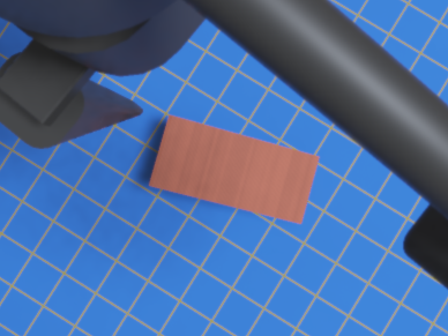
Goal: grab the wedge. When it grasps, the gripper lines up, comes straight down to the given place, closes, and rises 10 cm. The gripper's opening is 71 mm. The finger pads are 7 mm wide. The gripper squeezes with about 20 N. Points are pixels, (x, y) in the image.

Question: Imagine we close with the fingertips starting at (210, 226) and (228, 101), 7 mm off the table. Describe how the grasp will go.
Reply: It's held firmly, and lifts cleanly.
